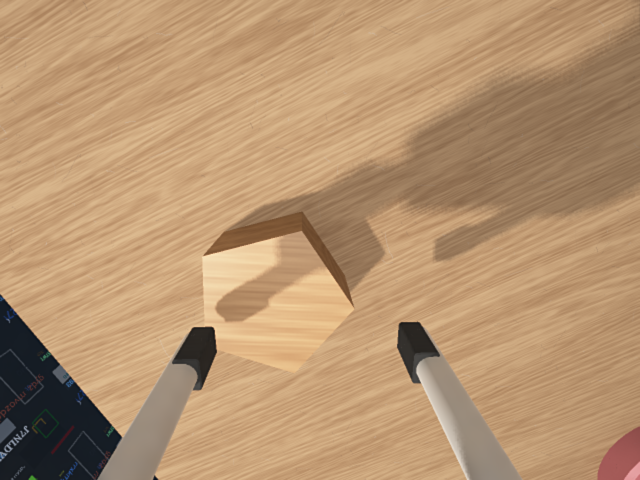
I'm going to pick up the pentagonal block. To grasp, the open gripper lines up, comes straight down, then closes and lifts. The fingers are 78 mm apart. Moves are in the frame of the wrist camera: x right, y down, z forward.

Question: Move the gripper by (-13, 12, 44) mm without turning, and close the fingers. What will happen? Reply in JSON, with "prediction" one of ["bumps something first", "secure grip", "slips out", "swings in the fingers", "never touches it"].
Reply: {"prediction": "slips out"}

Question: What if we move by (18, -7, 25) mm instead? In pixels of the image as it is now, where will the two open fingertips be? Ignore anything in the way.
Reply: (268, 310) and (422, 307)

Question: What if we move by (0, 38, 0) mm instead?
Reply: (216, 429) and (397, 423)

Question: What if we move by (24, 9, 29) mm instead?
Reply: (280, 341) and (431, 338)

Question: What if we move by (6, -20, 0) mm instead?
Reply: (230, 293) and (411, 289)
